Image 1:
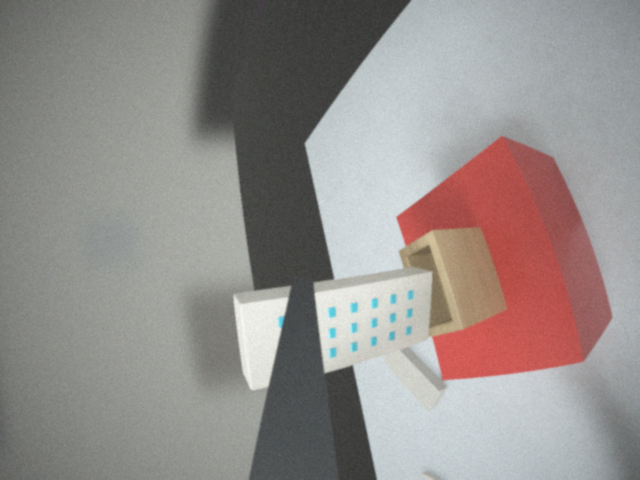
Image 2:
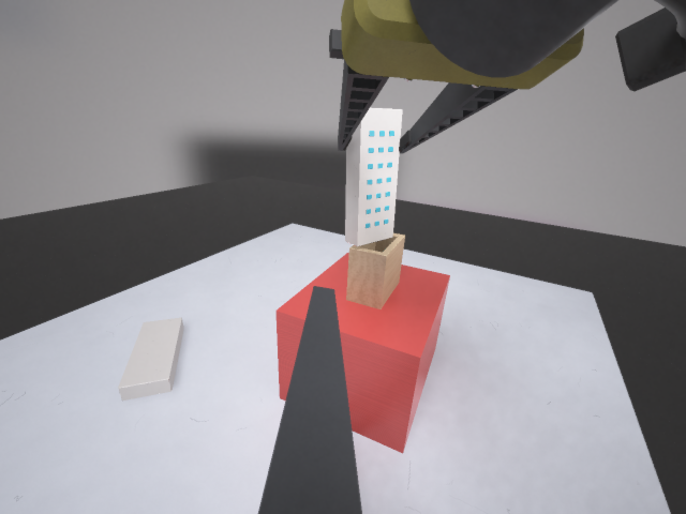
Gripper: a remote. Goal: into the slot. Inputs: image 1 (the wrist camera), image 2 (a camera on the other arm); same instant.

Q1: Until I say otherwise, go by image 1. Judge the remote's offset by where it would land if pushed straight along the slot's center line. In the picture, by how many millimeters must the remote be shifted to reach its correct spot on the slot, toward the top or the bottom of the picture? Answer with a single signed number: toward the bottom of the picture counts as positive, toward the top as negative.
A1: -8.3 mm
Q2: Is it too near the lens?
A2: No
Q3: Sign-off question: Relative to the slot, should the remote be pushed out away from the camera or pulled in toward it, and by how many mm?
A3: In toward the camera, 6.1 mm
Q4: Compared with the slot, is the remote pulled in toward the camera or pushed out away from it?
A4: Pushed out
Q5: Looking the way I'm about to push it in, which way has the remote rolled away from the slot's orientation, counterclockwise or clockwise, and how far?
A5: Clockwise, 28°.
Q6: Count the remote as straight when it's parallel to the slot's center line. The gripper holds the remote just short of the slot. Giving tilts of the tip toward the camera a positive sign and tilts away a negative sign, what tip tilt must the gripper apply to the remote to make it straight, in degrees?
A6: -2°
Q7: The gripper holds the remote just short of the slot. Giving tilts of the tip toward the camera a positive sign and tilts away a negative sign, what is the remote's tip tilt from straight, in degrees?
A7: +2°
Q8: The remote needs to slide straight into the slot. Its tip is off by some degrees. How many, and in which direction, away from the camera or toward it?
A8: 2 degrees, toward the camera.
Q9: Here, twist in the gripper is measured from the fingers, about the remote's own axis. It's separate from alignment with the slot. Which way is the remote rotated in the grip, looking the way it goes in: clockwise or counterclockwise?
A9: counterclockwise
